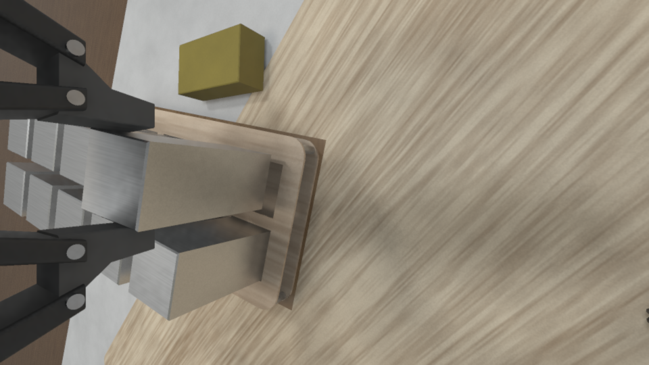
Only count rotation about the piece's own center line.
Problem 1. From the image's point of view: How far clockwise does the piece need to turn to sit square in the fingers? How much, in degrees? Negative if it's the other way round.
-13
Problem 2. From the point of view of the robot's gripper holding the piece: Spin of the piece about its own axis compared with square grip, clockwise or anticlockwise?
clockwise
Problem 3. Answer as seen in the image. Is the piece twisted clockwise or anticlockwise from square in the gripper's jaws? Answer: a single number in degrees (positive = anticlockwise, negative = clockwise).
-13
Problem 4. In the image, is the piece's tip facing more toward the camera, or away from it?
away
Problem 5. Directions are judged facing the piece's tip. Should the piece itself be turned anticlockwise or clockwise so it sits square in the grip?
clockwise
